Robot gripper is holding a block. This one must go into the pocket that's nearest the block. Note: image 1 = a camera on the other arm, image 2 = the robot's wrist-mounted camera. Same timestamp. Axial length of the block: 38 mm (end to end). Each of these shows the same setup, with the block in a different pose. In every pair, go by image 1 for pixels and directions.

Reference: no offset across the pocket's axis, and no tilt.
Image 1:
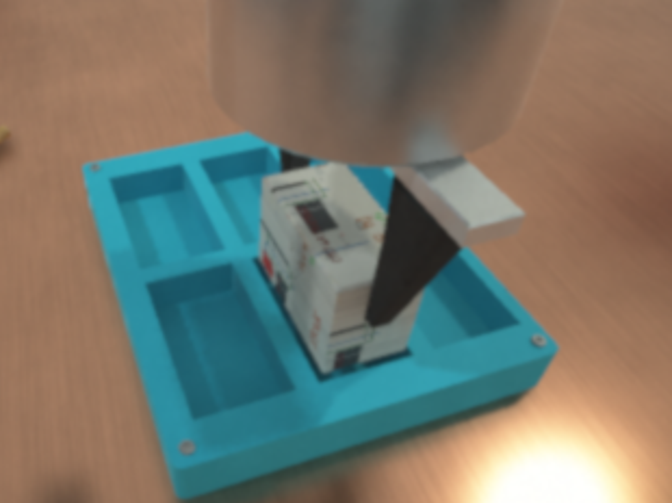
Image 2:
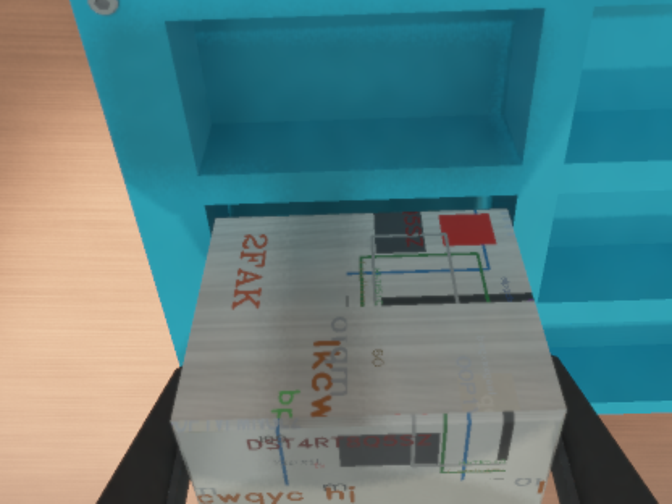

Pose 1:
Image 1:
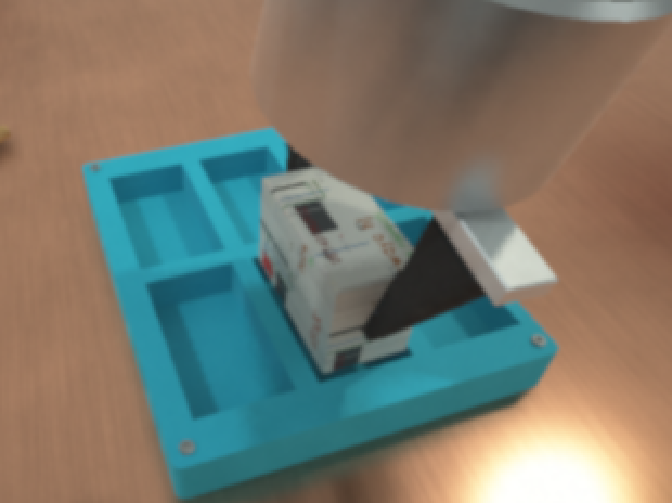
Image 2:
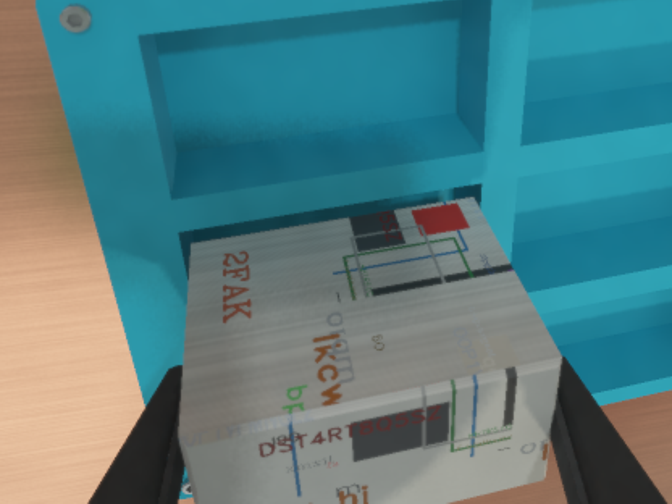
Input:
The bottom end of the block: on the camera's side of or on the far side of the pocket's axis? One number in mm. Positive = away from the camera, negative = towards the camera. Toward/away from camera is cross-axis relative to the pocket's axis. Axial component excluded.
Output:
0.0
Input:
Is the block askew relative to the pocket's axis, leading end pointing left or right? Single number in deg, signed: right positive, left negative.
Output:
0
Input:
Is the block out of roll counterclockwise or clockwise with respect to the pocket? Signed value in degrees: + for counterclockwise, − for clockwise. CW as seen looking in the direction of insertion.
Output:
0
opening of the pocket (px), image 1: (326, 302)

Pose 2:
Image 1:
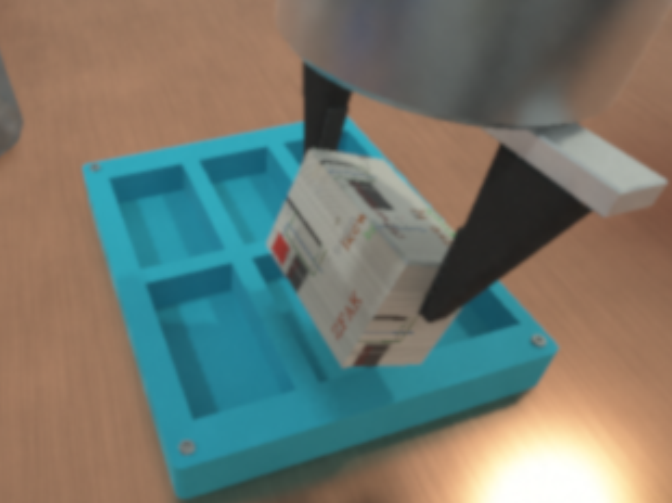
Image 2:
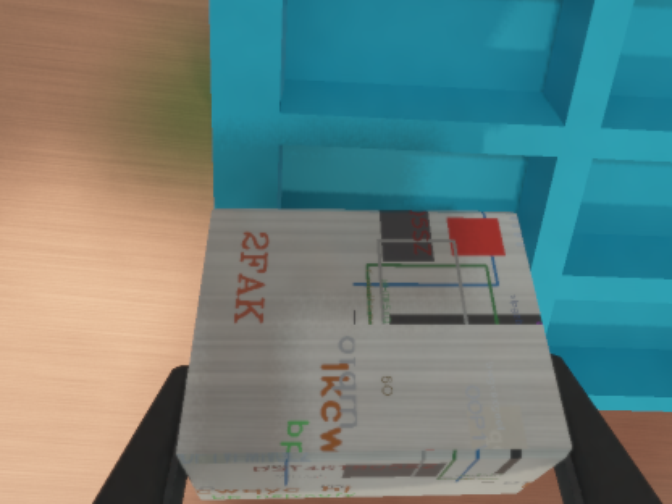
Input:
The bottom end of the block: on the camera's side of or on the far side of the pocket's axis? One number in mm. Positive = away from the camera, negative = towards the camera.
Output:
-12.5
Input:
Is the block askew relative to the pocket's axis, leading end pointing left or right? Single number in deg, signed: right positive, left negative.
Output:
-16
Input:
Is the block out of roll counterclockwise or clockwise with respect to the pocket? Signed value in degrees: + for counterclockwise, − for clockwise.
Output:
0
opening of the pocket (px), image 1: (326, 302)

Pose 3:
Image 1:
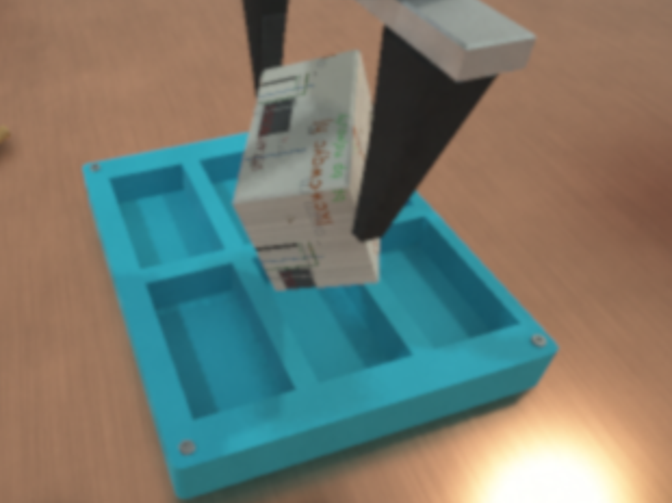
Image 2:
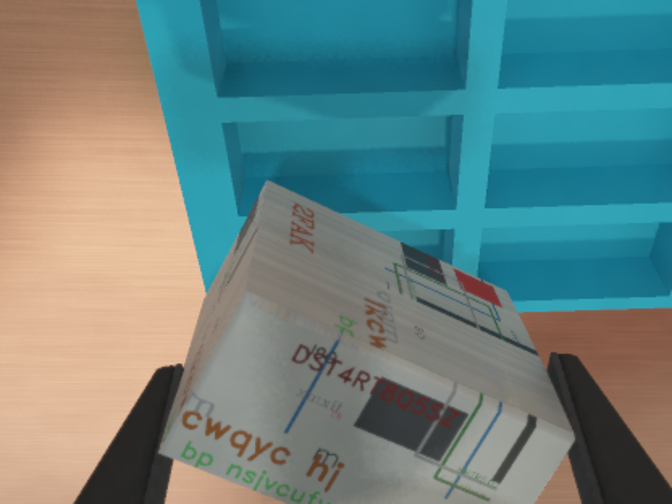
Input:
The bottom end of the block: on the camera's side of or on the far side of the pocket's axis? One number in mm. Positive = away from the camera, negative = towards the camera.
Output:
1.3
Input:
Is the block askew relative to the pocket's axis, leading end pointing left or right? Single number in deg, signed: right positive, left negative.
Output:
19
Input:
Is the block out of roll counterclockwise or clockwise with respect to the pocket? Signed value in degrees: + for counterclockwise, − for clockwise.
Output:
-30
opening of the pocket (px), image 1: (326, 302)

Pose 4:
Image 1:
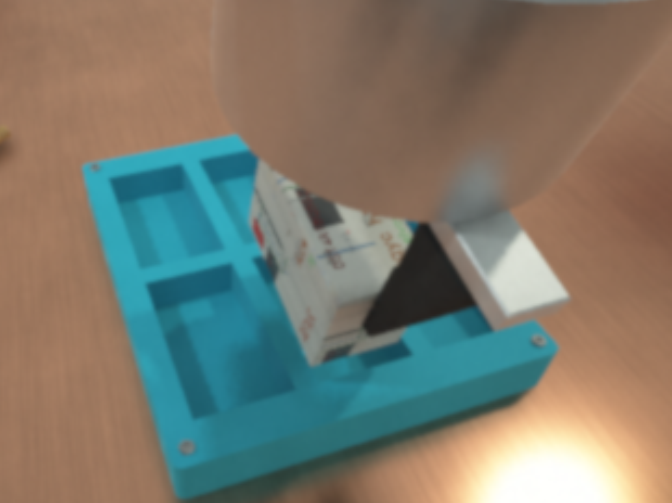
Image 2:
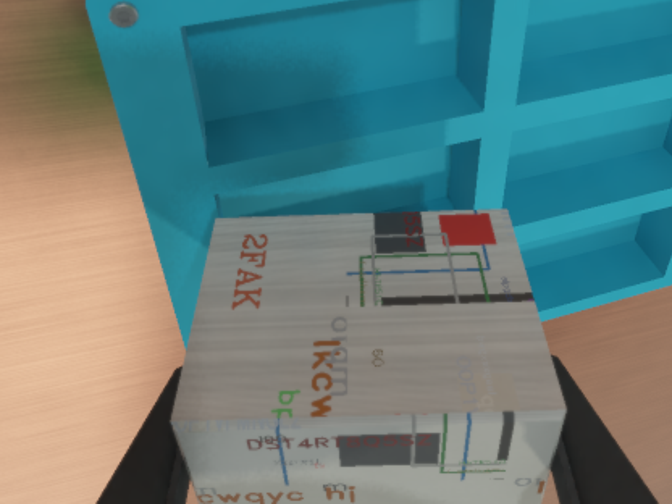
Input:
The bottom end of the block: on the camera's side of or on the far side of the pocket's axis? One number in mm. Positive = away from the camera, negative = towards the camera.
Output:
-5.3
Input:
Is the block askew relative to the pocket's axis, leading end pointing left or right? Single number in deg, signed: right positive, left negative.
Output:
-7
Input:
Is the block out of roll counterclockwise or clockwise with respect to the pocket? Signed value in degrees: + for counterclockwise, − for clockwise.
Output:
0
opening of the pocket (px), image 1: (326, 302)
